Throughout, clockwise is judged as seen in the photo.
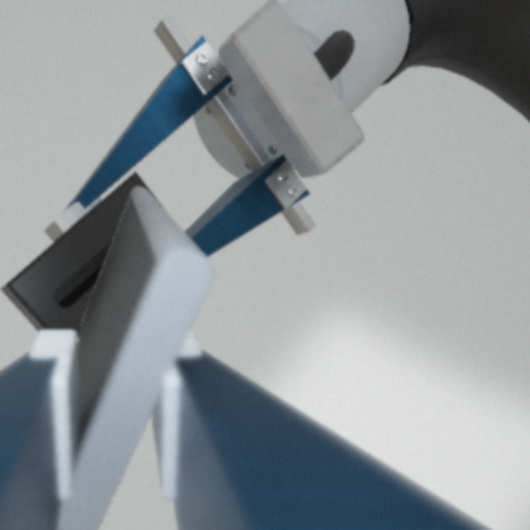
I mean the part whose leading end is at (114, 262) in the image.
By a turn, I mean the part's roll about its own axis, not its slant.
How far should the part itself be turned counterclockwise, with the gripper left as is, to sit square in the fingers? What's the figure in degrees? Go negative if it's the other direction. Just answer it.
22

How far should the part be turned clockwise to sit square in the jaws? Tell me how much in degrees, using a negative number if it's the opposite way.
-22
